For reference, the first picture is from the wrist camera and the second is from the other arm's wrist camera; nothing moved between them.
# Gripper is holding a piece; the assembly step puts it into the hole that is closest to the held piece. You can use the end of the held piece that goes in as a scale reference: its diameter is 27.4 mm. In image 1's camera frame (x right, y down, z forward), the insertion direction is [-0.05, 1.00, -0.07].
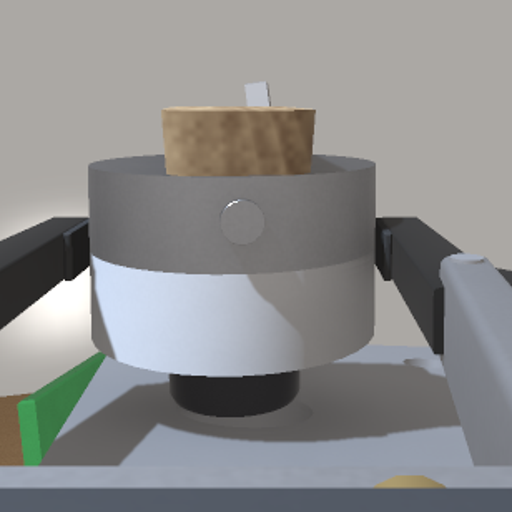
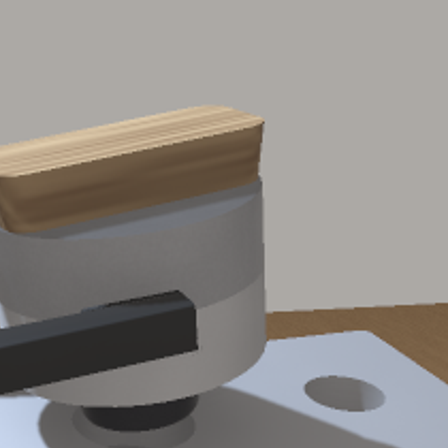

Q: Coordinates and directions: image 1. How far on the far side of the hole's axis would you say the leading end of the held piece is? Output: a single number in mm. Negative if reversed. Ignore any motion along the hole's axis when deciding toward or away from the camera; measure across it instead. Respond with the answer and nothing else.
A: 2.1
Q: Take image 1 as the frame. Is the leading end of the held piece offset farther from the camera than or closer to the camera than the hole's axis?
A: farther
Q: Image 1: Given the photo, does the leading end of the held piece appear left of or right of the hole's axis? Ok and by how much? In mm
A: 2.1 mm left
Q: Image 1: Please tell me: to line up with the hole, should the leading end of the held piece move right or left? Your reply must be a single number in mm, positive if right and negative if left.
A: 2.1
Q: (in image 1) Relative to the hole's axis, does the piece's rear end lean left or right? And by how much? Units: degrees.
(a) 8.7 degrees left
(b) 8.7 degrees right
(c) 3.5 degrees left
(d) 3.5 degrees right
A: c
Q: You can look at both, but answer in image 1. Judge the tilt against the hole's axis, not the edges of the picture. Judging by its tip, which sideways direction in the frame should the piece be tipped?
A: Left
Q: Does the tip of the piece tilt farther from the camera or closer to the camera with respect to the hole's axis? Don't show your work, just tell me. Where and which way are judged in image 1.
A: farther
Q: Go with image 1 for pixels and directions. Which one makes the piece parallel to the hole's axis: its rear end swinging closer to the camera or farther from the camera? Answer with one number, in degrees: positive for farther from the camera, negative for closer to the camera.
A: 8.6
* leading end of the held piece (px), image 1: (235, 391)
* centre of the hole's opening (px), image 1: (244, 408)
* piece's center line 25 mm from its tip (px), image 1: (234, 274)
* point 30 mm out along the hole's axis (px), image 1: (252, 263)
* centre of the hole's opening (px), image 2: (133, 421)
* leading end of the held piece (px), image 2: (140, 405)
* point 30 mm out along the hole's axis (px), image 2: (143, 296)
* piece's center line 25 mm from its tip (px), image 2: (130, 302)
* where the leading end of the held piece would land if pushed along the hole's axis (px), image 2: (139, 416)
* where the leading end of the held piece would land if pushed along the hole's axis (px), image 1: (234, 405)
